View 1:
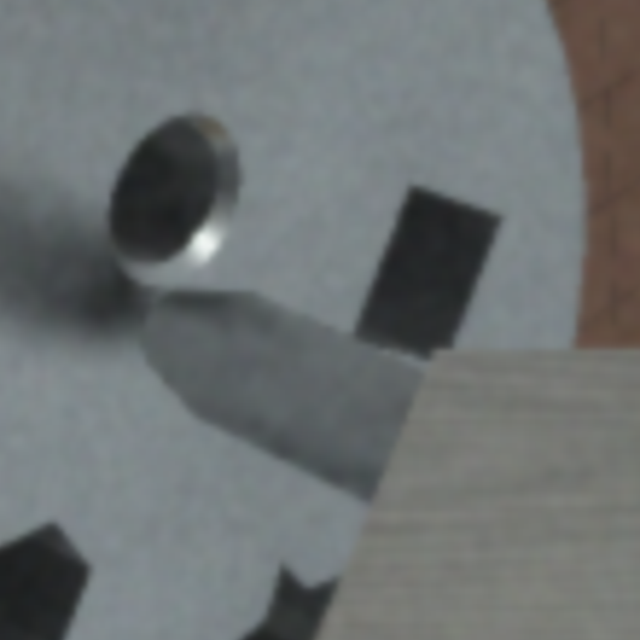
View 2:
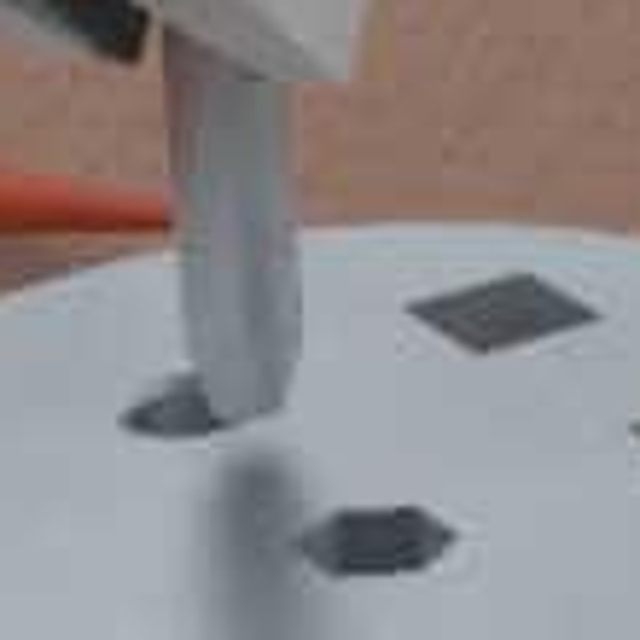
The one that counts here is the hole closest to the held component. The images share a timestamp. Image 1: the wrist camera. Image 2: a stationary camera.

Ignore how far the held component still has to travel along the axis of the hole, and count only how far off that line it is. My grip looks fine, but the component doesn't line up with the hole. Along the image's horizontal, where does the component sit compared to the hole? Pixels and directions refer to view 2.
To the right of it.

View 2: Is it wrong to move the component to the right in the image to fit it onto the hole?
Yes

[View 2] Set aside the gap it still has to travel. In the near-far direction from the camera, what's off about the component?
It's too near the camera.

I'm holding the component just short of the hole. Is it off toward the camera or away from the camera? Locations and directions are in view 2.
It's off toward the camera.

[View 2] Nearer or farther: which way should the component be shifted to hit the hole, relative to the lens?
Farther
